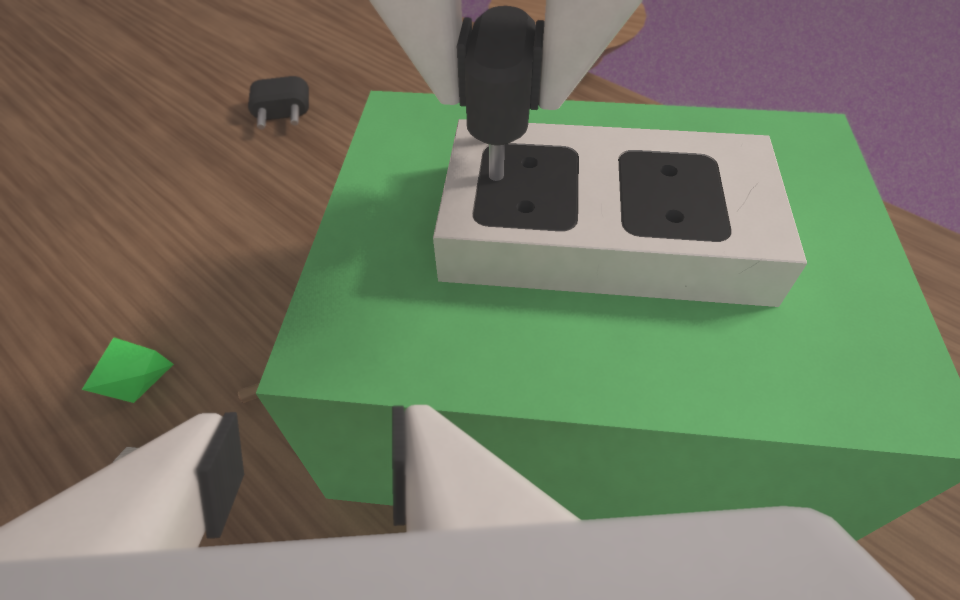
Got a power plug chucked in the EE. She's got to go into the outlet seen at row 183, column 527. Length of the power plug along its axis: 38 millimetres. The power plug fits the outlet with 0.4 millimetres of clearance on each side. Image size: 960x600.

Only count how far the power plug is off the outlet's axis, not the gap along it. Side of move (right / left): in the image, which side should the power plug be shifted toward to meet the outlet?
Right
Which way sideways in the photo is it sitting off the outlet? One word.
left
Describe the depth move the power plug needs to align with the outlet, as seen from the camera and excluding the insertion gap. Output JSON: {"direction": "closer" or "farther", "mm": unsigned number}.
{"direction": "closer", "mm": 11.8}
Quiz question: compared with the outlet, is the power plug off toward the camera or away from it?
Away from it
